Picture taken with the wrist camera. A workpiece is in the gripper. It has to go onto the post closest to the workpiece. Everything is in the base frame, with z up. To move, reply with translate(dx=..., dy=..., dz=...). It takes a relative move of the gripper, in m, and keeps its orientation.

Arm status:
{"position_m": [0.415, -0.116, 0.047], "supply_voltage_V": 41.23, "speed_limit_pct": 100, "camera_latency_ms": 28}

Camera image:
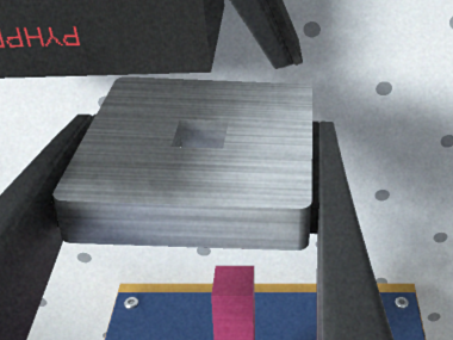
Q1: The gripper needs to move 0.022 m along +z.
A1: translate(dx=0.000, dy=0.000, dz=0.022)
